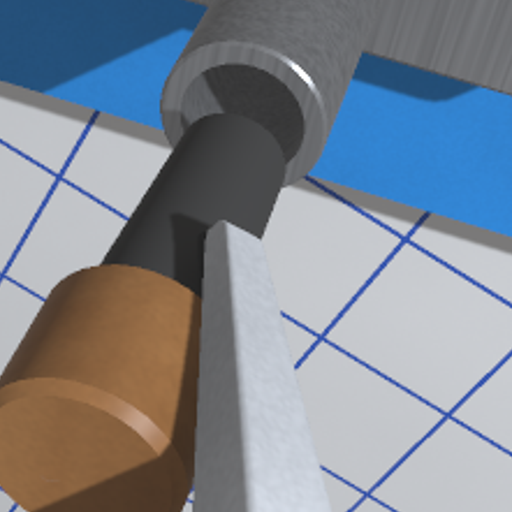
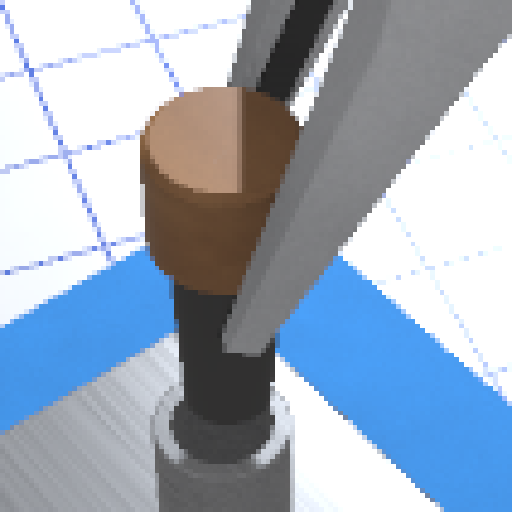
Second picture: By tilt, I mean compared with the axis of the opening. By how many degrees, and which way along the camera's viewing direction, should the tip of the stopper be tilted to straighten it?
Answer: 2.7° toward the camera
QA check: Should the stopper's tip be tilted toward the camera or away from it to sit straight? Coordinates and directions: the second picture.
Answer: The tip should be tilted 2.7° toward the camera.
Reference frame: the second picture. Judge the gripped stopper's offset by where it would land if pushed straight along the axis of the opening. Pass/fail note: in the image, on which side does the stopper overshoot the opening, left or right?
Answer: Right
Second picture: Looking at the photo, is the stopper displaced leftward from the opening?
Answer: No
